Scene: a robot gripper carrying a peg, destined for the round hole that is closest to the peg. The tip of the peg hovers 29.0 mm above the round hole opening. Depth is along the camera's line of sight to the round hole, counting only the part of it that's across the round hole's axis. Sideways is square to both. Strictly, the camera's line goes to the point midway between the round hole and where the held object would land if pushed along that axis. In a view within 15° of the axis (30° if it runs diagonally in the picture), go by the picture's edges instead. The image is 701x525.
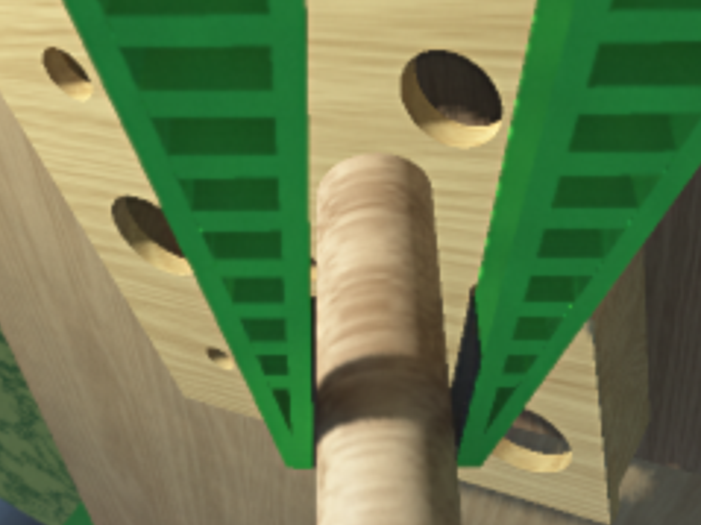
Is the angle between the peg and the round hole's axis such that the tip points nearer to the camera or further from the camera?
Further
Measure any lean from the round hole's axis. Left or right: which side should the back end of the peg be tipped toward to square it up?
Left
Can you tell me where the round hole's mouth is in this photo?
[450, 100]
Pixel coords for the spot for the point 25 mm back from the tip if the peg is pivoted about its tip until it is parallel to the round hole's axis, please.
[311, 284]
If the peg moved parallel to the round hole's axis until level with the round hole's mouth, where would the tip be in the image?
[438, 108]
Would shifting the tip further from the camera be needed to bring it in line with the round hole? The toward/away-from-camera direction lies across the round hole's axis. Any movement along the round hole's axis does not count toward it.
No
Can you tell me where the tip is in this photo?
[374, 197]
